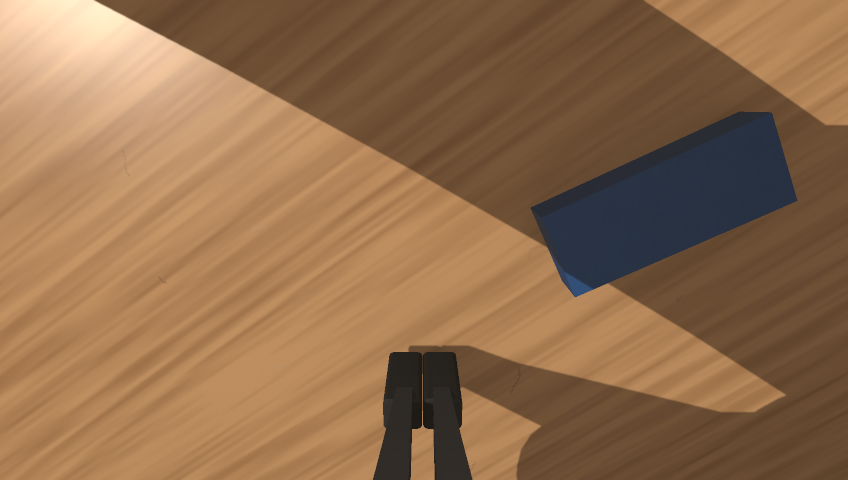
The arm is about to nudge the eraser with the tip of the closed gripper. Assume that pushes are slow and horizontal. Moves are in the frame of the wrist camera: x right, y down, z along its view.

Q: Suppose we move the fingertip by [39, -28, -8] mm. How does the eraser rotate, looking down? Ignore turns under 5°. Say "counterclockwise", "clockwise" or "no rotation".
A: no rotation

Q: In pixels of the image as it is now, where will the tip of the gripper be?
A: [588, 252]

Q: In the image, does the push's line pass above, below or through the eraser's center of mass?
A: Through it
